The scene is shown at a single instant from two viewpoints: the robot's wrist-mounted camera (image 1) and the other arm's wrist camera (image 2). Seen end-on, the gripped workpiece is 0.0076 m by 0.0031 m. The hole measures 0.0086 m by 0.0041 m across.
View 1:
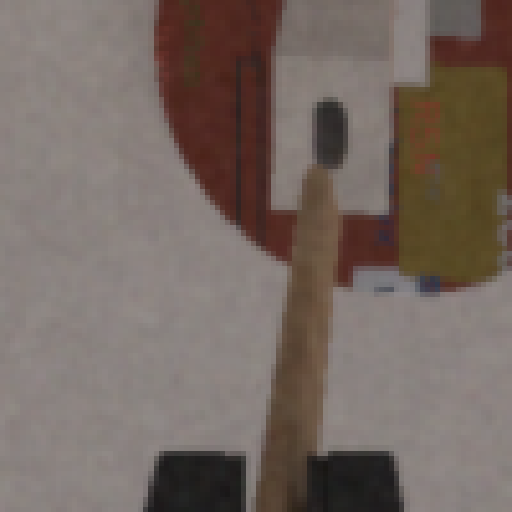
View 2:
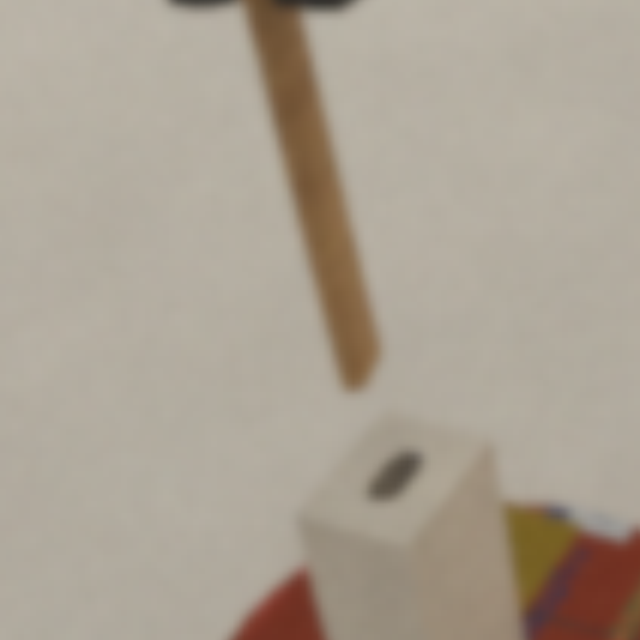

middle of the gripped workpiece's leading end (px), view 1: [322, 199]
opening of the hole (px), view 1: [330, 135]
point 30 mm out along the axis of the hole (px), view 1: [310, 299]
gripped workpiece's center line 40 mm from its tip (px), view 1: [289, 462]
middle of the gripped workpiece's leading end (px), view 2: [361, 367]
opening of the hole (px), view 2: [394, 475]
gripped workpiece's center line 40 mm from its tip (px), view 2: [277, 28]
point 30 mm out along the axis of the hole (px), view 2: [348, 245]
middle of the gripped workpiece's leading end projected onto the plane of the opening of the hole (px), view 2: [385, 484]
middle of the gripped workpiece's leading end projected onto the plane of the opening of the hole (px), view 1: [331, 121]
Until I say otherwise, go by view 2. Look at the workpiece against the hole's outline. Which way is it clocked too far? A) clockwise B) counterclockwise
B
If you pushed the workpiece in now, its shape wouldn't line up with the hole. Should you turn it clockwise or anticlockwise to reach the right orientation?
Turn it clockwise.
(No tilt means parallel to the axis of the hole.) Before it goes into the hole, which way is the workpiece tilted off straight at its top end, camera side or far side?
Camera side
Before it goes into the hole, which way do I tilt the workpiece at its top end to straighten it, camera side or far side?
Far side
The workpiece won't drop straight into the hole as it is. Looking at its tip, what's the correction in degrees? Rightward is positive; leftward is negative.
-2°
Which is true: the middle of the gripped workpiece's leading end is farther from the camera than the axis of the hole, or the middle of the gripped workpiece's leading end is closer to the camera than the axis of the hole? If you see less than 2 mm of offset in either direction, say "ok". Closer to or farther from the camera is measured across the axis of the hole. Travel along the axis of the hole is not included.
ok
